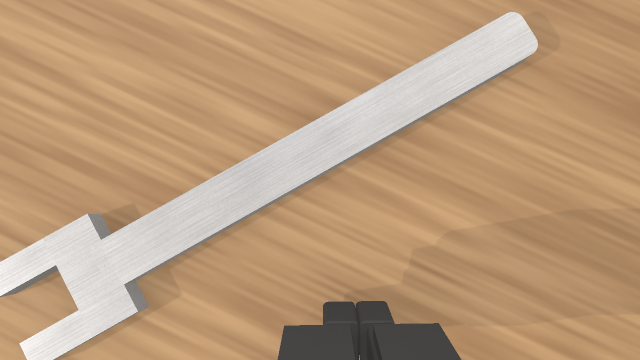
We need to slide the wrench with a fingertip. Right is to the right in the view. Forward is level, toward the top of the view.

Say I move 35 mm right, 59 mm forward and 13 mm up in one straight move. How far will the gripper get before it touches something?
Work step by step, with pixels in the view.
Path of the gripper's tip: [355, 320] to [471, 133]
Height above the table: 4 mm to 17 mm
Nothing is in the way.
Answer: All the way
